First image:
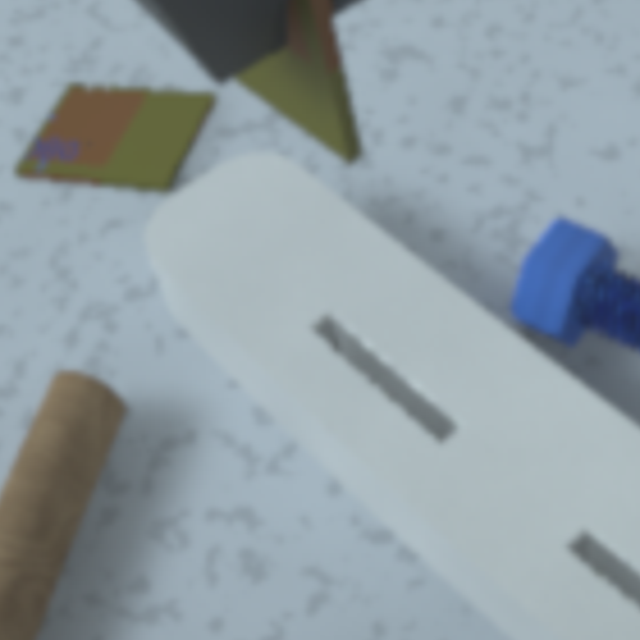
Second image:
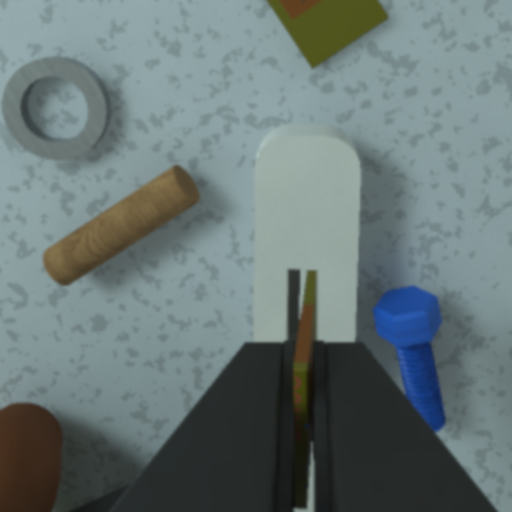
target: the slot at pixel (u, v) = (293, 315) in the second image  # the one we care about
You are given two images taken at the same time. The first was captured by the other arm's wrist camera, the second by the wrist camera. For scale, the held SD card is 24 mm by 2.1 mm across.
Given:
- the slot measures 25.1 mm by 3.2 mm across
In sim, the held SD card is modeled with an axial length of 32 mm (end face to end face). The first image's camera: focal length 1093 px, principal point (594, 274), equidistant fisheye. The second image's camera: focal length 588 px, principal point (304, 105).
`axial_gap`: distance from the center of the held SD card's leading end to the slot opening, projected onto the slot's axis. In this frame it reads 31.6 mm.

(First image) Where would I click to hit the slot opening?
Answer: (383, 374)
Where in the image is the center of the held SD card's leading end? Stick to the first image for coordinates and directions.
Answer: (290, 113)
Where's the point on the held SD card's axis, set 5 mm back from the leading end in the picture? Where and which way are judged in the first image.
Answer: (281, 81)
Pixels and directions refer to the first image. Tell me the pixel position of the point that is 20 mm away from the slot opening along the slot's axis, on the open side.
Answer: (363, 271)
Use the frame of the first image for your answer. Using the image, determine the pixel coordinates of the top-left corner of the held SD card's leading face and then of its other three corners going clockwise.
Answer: (224, 74), (238, 65), (365, 156), (350, 167)
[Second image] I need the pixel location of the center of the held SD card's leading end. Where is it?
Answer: (312, 324)
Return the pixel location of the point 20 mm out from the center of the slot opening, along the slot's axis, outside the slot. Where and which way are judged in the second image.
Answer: (292, 361)
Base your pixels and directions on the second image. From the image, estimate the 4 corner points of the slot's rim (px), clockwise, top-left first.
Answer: (288, 269), (300, 270), (299, 358), (287, 358)
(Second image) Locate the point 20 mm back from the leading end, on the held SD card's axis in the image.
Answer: (305, 389)
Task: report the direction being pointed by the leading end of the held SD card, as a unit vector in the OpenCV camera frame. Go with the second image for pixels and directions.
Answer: [0.07, -0.18, 0.98]
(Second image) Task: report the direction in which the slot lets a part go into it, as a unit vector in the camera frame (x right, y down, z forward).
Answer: [0.00, -0.18, 0.98]
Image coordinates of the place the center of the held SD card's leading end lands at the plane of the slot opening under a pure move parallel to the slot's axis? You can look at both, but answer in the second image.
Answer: (310, 258)
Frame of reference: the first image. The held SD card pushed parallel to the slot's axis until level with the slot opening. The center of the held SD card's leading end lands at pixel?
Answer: (329, 289)
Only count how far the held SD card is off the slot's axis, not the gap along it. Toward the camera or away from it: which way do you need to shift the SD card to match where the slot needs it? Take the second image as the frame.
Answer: Away
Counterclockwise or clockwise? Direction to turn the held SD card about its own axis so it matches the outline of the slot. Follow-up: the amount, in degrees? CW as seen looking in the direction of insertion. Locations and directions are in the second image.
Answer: clockwise, 1°
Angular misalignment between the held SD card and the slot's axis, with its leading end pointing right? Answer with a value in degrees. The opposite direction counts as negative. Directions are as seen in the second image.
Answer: 4
